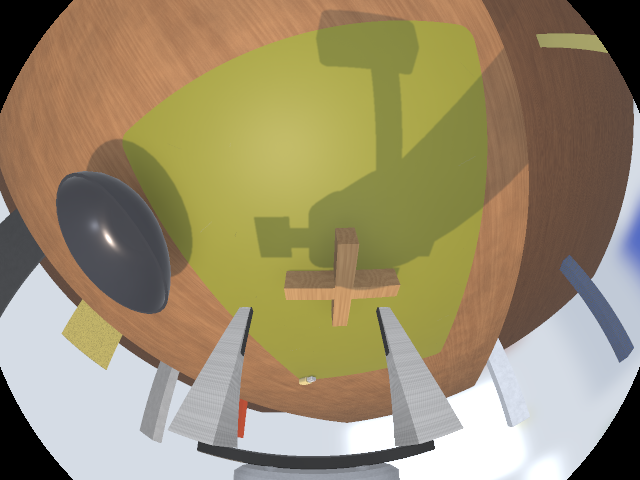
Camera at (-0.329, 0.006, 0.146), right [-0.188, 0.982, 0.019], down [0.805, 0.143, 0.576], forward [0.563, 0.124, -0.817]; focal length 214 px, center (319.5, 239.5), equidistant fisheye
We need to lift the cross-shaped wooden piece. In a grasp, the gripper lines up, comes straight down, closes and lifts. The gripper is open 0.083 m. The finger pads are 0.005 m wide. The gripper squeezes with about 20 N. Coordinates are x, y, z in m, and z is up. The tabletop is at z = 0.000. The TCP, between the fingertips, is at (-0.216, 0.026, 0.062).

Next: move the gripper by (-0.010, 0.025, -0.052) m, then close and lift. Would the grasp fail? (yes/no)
no

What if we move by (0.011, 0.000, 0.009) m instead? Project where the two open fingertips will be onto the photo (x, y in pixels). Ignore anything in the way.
(251, 328) and (372, 328)

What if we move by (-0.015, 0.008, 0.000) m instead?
(265, 297) and (396, 295)

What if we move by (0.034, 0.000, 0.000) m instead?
(254, 333) and (360, 334)

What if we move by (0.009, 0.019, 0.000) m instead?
(280, 320) and (395, 317)

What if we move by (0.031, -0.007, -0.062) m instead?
(259, 275) and (345, 276)

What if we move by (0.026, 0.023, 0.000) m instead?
(284, 333) and (390, 329)

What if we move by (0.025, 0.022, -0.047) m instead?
(288, 287) and (378, 286)

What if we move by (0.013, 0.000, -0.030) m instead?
(260, 289) and (363, 289)
